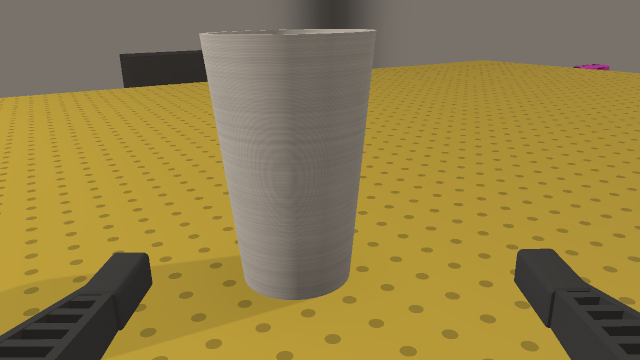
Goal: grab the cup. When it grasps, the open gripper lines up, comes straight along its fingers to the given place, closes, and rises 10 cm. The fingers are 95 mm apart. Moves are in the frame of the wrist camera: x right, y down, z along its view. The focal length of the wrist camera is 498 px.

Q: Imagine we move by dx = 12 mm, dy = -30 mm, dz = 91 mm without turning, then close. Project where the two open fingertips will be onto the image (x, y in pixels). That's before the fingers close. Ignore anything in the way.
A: (248, 165) and (462, 162)

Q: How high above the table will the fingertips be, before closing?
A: 57 mm

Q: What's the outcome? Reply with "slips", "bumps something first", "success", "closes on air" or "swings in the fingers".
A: bumps something first
